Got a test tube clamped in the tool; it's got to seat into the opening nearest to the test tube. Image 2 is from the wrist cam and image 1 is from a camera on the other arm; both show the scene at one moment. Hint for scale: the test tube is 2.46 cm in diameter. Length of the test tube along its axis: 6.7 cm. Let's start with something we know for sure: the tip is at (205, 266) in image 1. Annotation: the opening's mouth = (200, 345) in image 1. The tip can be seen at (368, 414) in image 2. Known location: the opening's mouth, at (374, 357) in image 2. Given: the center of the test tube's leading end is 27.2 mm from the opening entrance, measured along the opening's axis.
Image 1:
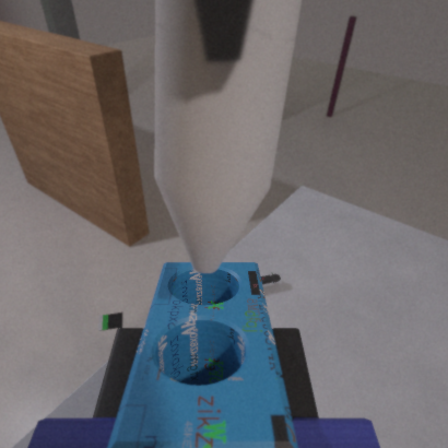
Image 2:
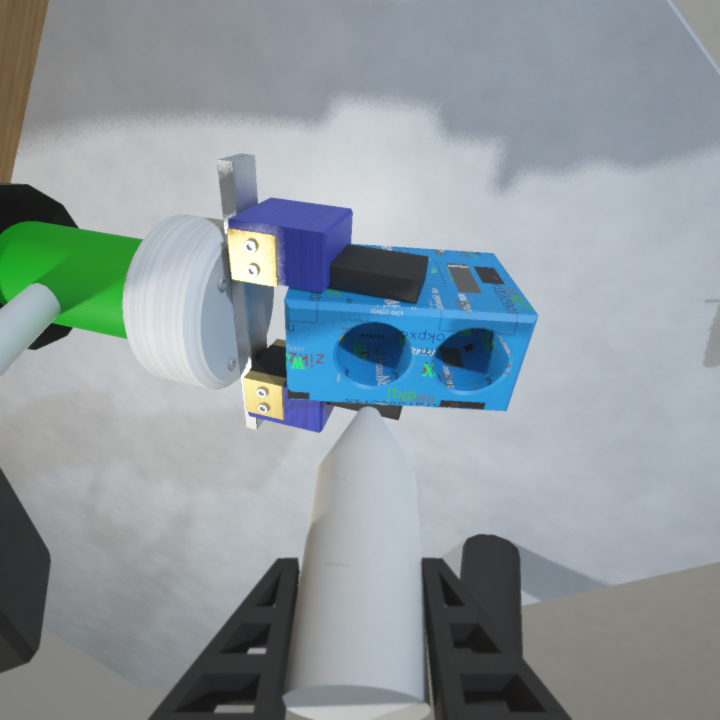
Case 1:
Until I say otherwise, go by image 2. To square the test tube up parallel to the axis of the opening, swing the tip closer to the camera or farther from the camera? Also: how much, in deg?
5° farther
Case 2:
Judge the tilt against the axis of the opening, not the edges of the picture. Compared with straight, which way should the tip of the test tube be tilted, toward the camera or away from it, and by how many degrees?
Away from the camera, 5°
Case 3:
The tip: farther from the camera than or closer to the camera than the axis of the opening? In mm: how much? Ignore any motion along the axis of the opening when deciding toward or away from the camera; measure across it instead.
2 mm farther
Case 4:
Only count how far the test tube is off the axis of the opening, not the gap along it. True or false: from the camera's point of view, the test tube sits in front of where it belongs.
False
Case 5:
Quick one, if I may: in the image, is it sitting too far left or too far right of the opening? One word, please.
left
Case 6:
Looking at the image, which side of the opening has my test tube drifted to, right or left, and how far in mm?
Left, 2 mm
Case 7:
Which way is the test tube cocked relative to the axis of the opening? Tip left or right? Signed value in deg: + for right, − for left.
2
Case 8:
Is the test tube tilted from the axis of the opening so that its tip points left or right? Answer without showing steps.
Right
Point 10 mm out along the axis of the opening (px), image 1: (200, 317)
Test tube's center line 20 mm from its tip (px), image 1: (212, 188)
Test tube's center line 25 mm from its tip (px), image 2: (365, 489)
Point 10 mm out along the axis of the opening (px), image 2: (374, 374)
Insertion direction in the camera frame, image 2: [0.01, -0.56, 0.83]
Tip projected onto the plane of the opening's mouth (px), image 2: (367, 361)
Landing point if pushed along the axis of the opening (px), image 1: (206, 351)
